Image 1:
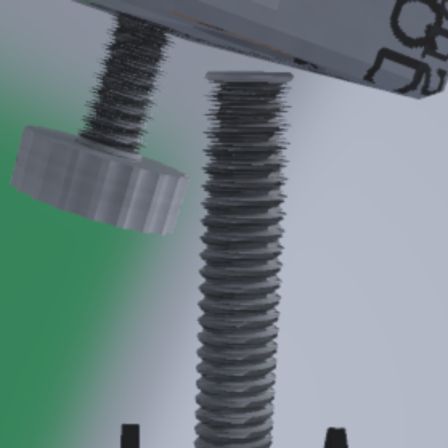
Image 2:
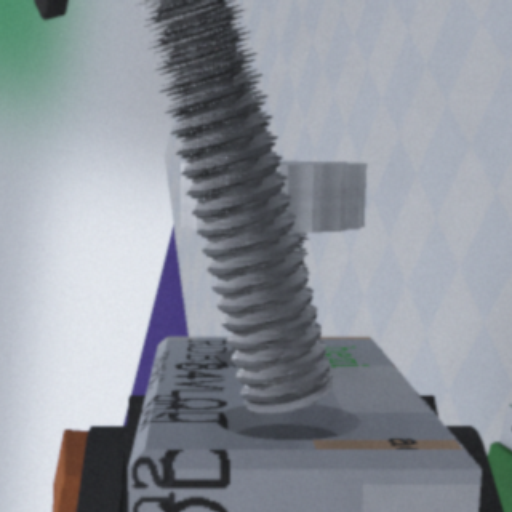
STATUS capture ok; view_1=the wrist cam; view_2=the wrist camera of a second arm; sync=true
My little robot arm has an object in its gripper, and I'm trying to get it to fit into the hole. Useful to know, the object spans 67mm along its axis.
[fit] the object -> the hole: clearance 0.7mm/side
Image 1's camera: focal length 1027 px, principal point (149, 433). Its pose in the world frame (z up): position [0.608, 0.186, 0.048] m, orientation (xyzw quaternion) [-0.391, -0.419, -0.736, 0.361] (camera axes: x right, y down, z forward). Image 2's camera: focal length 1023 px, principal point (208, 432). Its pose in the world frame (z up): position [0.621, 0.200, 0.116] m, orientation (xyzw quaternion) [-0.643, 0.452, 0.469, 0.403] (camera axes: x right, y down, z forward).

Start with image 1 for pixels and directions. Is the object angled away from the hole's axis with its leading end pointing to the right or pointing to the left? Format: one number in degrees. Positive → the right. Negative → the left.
-16
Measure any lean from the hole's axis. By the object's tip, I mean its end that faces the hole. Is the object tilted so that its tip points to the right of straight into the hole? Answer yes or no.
no
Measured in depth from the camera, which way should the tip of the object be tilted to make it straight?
Away from the camera
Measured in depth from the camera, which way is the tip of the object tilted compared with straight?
Toward the camera
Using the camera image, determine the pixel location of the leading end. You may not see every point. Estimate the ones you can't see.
(249, 71)
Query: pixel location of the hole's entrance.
(259, 48)
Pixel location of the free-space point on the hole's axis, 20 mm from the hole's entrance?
(202, 226)
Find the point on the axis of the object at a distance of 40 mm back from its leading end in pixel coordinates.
(234, 416)
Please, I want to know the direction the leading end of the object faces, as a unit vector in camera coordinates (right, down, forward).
[0.01, -0.94, -0.34]
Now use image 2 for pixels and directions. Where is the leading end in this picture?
(289, 395)
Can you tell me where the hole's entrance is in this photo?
(287, 420)
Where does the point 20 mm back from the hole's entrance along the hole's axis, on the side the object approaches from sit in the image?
(291, 227)
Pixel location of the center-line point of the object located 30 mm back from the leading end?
(217, 107)
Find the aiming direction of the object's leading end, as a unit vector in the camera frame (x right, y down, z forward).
[0.26, 0.89, 0.37]
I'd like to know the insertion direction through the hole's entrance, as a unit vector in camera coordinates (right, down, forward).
[0.00, 0.96, 0.27]
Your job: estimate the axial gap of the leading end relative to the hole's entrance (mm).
2.6 mm
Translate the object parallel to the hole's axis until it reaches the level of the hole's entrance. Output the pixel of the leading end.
(288, 419)
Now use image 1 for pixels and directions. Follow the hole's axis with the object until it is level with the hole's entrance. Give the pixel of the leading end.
(257, 48)
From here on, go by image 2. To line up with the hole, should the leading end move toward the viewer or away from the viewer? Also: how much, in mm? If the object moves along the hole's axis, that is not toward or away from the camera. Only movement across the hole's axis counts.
Toward, 0.3 mm
